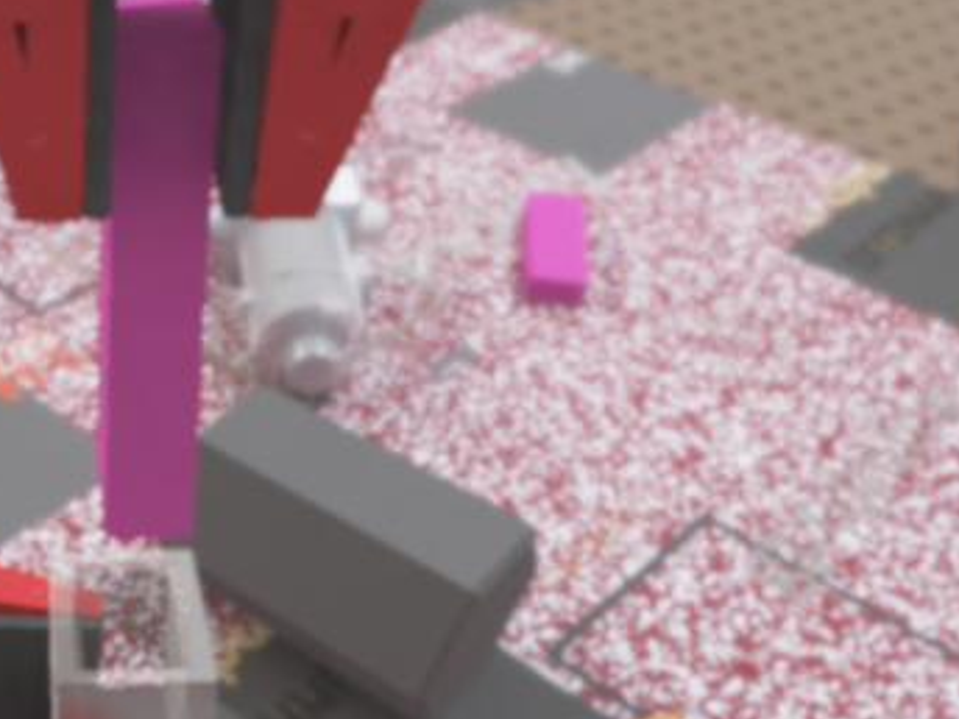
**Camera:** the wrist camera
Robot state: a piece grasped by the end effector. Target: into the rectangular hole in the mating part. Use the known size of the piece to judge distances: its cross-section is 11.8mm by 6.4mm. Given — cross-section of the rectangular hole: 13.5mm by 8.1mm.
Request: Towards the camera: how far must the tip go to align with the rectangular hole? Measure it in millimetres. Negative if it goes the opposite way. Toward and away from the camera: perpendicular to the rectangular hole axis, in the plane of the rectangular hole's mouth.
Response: 0.1
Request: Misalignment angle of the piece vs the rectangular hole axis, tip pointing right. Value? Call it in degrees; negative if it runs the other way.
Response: -0.2
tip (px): (141, 496)
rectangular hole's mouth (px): (128, 612)
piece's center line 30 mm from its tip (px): (155, 112)
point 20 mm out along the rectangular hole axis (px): (134, 397)
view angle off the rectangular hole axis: 53.1°
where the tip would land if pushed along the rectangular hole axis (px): (137, 611)
